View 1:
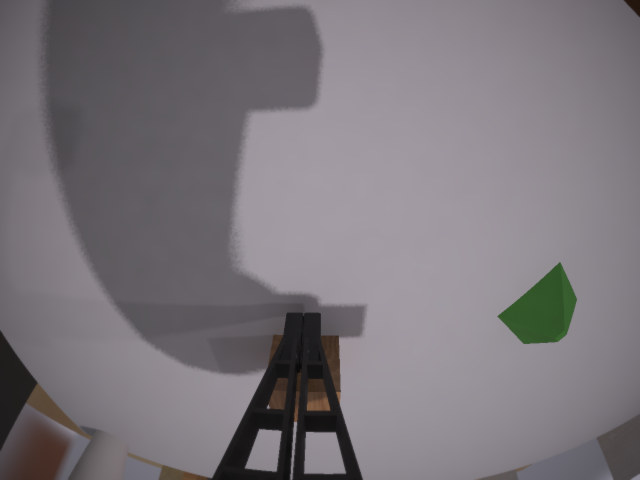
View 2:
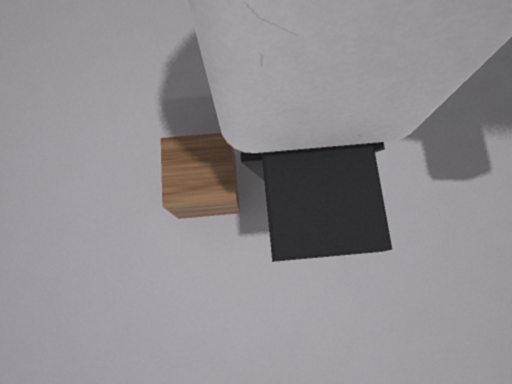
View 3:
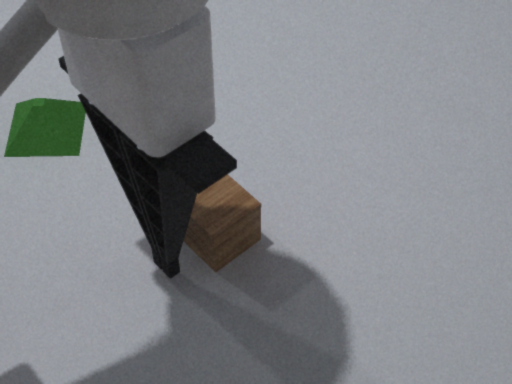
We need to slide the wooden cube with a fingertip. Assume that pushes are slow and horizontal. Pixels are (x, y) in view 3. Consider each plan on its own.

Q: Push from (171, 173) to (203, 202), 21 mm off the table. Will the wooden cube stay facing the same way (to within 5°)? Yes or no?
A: Yes

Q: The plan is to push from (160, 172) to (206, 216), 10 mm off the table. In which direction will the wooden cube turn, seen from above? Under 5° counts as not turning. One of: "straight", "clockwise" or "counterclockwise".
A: straight

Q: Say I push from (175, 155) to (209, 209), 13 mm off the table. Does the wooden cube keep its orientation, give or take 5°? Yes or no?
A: Yes

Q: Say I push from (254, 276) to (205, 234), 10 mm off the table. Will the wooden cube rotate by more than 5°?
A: Yes.

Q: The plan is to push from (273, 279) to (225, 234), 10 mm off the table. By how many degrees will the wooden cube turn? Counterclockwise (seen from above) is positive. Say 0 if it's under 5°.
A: 0

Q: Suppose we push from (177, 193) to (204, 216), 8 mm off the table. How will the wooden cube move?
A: It slides along with almost no turn.

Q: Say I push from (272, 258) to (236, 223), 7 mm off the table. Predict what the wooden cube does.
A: It slides, and turns counterclockwise by about 30° (seen from above).

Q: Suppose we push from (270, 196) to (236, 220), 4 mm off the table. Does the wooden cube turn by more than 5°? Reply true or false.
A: false

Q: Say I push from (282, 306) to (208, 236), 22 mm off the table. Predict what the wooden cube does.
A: It slides, and turns clockwise by about 25° (seen from above).

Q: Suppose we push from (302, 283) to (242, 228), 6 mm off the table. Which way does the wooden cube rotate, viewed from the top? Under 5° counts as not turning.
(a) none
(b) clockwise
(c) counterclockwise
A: c
